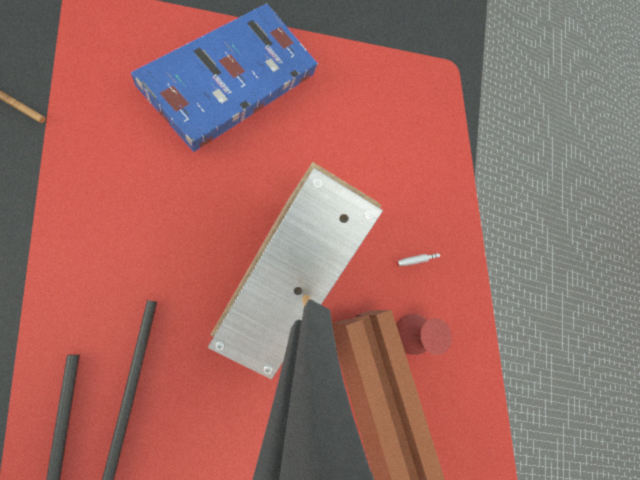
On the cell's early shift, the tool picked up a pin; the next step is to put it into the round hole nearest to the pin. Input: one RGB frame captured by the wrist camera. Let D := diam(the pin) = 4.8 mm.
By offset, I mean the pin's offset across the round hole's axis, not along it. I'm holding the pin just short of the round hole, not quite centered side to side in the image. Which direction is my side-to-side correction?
Leftward.
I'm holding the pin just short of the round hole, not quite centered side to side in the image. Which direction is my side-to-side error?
Rightward.
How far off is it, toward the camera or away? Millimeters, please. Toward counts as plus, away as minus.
-3.5 mm
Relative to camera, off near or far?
Far
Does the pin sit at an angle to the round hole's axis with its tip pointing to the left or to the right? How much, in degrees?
Hard to tell from this view: somewhere between 21 degrees left and 13 degrees right. A closer look or another angle would help.
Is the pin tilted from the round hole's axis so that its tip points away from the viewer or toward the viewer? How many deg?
Can't tell exactly from this view: somewhere between 7 degrees toward and 29 degrees away. A closer look or another angle would help.
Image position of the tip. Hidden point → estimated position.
[306, 298]
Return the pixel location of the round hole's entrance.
[298, 291]
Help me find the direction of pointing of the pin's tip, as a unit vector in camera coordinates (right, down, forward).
[-0.14, -0.20, 0.97]
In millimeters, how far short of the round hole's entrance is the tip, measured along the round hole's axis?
2.1 mm
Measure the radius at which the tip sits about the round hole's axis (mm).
5.9 mm
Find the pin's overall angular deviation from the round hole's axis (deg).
7 degrees
